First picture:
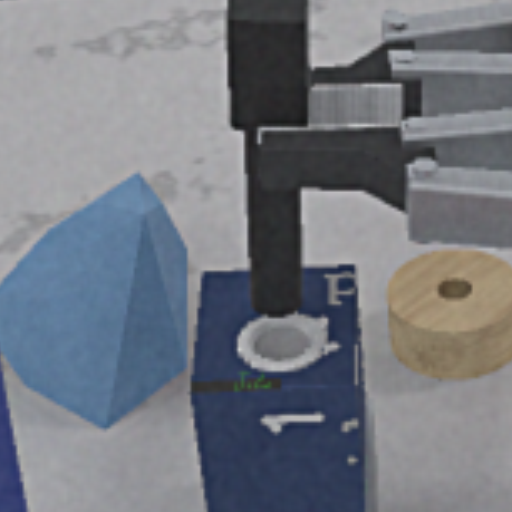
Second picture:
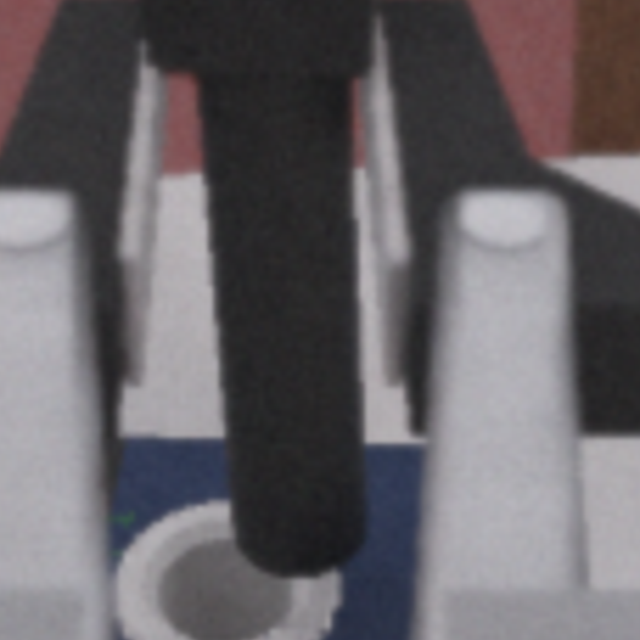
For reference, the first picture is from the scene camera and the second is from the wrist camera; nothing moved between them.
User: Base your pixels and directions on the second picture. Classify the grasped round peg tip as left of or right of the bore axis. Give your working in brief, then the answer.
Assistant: Bottom at (300, 524), bore at (226, 579)
Gap along the axis ≈ 5.4 mm
Pushed straight in, it lands at (301, 574)
Its miss has a component of 75.2 px right
Scale that way ≈ 11.99 px/mm
Offset = 75.2 / 11.99 = 6.3 mm
Final answer: right

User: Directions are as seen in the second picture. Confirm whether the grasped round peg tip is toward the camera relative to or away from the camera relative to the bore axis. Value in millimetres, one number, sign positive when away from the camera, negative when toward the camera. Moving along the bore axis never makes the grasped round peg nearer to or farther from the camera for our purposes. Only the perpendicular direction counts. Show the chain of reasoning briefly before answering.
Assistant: The second picture: bottom at (300, 524), bore at (226, 579)
The first picture: bottom at (276, 300), bore at (281, 339)
Let g be the gap along the axis, d the offset away from the second picture's camera, and s the offset to the right in the second picture
s ≈ 6.3 mm
In the second picture it looks 3.8 mm out along the axis: 0.71 g + 0.7 d - 0.02 s = 3.8
In the first picture it looks -0.2 mm across the axis (right is positive): -1.0 d - 0.01 s = -0.2
Solving: g = 5.4 mm, d = 0.1 mm
Final answer: 0.1

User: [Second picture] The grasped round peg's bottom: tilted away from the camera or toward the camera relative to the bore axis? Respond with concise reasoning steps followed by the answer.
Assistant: Bottom at (300, 524)
30 mm back along its center line: (283, 231)
If it were straight, that would be at (290, 216)
The difference has a component of 13.9 px toward the camera
At about 7.65 px/mm, that's 13.9 / 7.65 = 1.8 mm
Its rear end leans asin(1.8 / 30) = 3° that way, so its bottom points away from the camera
Final answer: away

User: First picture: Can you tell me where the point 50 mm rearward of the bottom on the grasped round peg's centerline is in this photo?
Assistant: (270, 102)

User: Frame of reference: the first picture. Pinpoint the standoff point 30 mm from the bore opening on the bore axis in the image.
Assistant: (269, 223)

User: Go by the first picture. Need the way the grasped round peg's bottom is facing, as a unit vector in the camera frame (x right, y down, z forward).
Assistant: [-0.02, 0.78, 0.62]

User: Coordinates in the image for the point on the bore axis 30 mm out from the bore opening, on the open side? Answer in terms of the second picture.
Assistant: (211, 281)

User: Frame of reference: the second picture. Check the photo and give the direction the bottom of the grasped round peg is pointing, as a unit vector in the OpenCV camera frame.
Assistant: [0.05, 0.89, 0.45]

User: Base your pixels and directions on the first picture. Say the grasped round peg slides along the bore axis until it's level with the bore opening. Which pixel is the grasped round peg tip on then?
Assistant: (279, 320)
